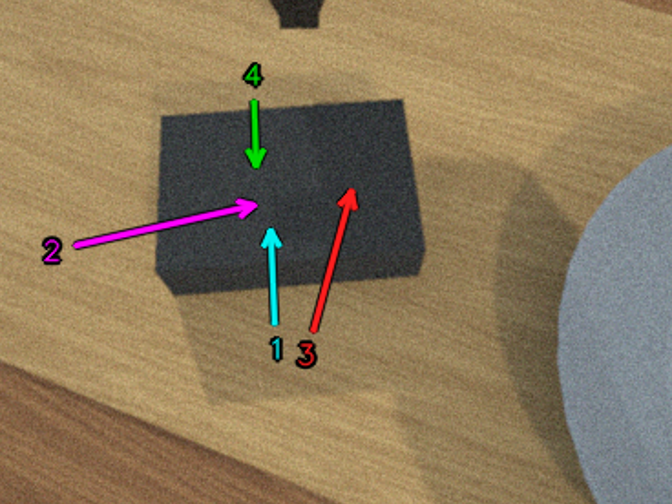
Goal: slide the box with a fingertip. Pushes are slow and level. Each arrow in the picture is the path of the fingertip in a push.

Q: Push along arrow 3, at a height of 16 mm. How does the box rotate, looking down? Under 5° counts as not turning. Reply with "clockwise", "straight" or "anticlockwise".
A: anticlockwise
